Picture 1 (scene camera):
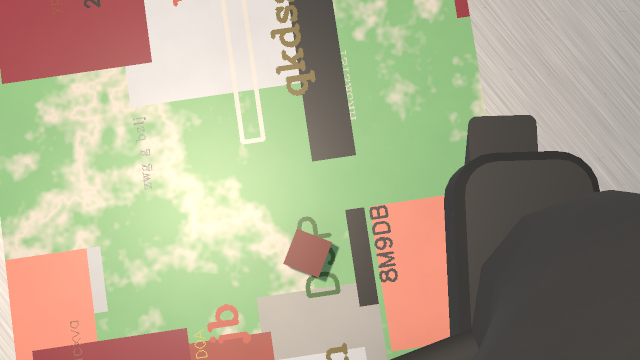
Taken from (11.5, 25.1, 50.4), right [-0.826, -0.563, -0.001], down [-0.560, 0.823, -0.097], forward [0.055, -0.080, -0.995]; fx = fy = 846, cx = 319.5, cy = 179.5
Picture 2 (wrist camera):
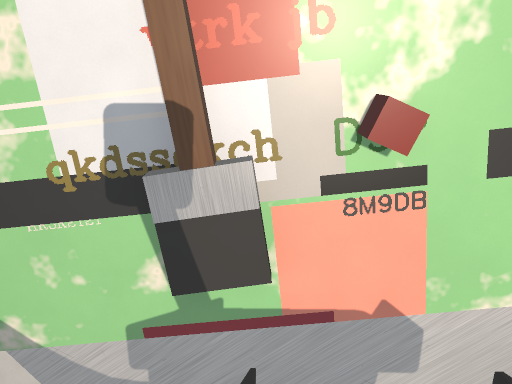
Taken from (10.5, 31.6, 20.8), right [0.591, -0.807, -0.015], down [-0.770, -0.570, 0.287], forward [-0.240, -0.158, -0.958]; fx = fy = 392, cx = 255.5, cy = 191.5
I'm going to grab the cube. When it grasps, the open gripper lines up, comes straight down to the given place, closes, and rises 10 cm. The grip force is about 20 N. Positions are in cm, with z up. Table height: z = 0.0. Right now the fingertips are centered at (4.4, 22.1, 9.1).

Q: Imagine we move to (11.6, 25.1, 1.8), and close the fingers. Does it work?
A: Yes.

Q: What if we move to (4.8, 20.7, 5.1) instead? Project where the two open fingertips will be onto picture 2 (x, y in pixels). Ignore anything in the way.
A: (286, 324) and (471, 326)

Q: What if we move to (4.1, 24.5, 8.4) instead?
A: (198, 338) and (428, 341)
